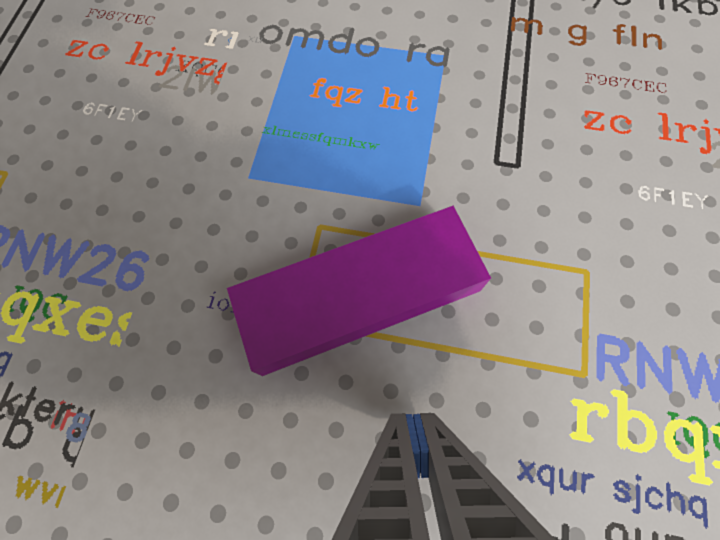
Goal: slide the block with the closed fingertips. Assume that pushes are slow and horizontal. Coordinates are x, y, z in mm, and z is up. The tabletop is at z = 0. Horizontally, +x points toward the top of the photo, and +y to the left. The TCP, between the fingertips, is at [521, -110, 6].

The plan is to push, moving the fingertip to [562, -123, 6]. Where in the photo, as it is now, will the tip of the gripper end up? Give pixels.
[453, 265]

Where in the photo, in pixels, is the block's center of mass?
[359, 289]

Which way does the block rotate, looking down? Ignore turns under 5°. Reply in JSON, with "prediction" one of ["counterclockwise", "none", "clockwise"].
{"prediction": "counterclockwise"}

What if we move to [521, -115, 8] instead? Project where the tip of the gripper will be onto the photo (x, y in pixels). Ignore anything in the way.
[433, 425]

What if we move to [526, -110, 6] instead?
[411, 401]

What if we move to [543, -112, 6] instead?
[417, 333]

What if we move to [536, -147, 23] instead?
[588, 349]
